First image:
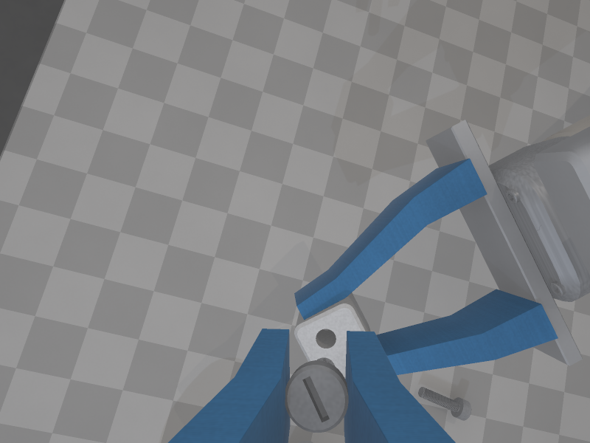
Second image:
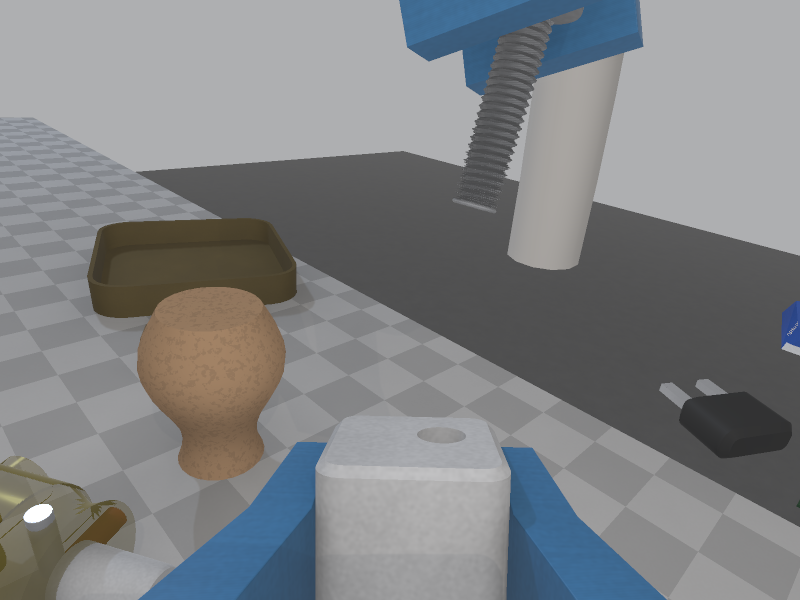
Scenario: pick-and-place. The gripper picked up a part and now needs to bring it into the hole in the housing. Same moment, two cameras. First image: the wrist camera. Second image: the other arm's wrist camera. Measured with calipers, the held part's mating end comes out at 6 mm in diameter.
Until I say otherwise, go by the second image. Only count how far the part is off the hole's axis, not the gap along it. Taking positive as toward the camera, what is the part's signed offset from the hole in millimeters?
+1.3 mm
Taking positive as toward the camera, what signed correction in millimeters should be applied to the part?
-1.3 mm
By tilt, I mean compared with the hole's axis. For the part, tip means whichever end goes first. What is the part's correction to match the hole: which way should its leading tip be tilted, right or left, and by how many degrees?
Right, 15 degrees
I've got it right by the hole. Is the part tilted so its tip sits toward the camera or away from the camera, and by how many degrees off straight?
Tip away from the camera, 5°
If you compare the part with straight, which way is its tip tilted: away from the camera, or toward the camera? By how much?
Away from the camera, 5 degrees
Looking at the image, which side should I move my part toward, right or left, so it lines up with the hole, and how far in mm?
Left, 3.4 mm
